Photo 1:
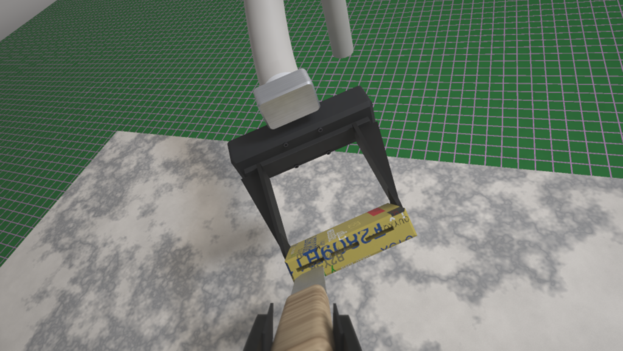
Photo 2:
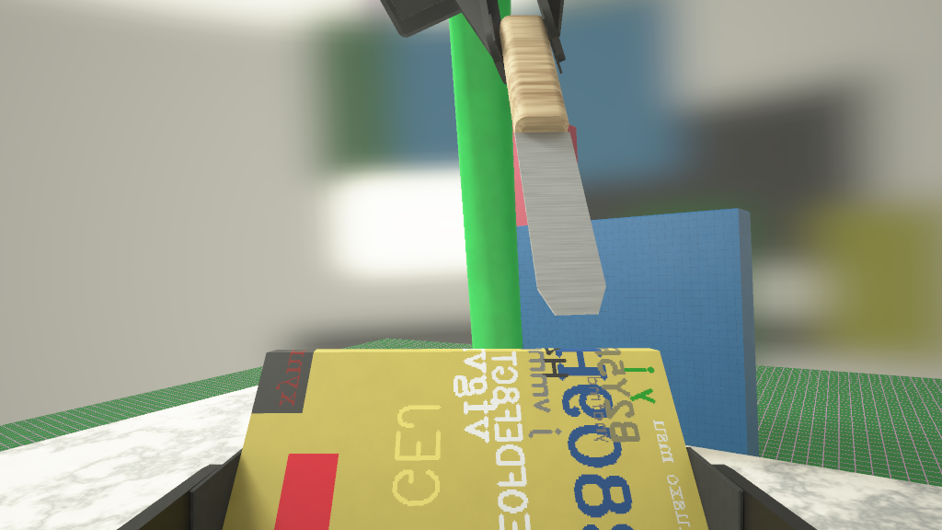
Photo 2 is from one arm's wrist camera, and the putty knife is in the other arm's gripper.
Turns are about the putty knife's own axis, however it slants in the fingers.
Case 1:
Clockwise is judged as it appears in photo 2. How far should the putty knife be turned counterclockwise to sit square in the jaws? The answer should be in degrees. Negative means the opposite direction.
24
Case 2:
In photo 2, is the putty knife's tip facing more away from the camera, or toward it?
toward
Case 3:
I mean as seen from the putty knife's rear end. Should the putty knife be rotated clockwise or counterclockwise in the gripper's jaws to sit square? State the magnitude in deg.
24° clockwise
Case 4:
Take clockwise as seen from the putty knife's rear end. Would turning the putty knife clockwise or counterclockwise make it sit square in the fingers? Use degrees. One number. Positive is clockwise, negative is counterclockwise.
24
